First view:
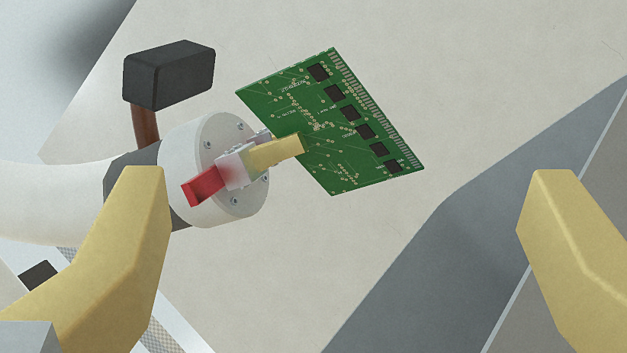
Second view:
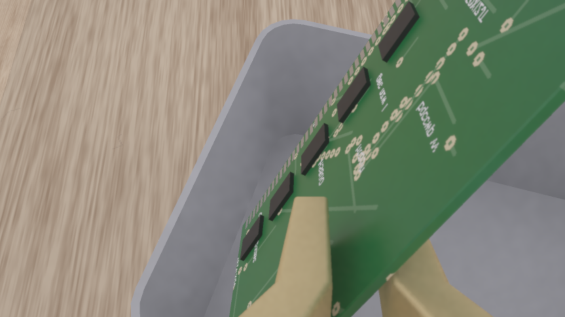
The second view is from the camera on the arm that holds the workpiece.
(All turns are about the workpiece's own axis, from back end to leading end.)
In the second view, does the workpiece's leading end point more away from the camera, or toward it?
Away

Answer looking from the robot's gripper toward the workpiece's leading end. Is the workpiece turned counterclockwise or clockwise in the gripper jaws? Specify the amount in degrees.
Clockwise, 29.6°

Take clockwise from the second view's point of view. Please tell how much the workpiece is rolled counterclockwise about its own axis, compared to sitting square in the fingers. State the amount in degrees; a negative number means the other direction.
-29.6

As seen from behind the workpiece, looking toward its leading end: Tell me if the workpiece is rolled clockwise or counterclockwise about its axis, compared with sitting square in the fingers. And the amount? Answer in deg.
Clockwise, 29.6°

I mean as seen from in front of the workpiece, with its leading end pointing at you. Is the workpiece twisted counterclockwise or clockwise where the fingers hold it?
Counterclockwise

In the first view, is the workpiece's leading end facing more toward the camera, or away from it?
Toward
